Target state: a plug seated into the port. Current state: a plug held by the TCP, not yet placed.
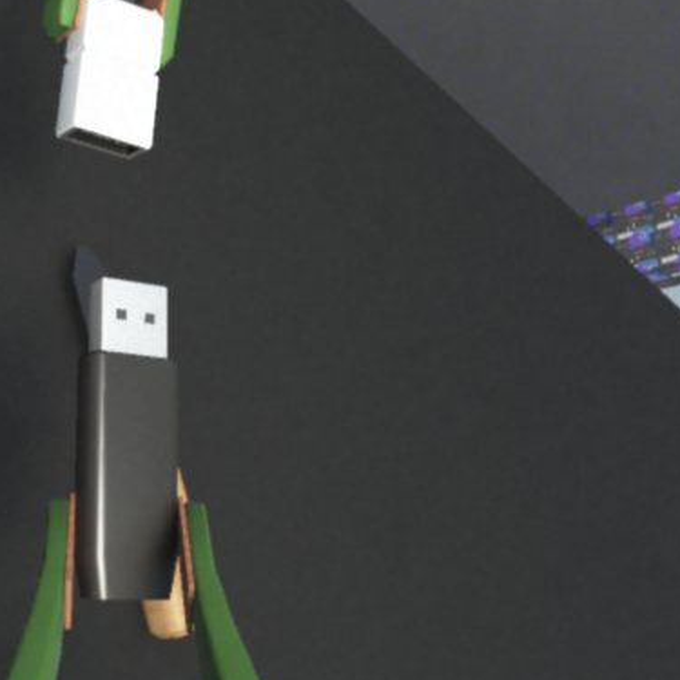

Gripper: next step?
Tilt the plug's tail end 5° left, pivoting on its tip. Move the plug 6.7 mm left. Then guide it straight in.

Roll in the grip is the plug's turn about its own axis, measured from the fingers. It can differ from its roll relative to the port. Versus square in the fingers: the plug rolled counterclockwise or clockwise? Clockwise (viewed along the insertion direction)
Clockwise

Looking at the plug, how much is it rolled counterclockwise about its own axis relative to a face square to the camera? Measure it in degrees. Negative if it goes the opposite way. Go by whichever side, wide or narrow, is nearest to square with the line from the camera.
-31
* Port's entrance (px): (103, 142)
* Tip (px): (128, 284)
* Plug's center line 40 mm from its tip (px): (126, 538)
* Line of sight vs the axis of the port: 69°
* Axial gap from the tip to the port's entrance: 23.9 mm
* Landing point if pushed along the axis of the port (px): (142, 147)
